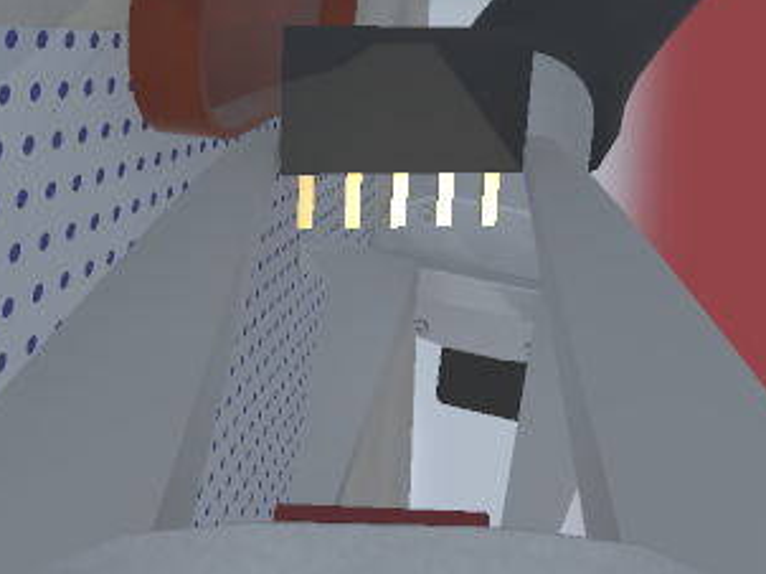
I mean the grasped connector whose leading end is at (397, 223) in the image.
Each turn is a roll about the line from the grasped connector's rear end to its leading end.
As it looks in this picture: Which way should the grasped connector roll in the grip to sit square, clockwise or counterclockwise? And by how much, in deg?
clockwise, 8°
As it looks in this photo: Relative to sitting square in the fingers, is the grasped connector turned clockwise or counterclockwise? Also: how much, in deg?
counterclockwise, 8°
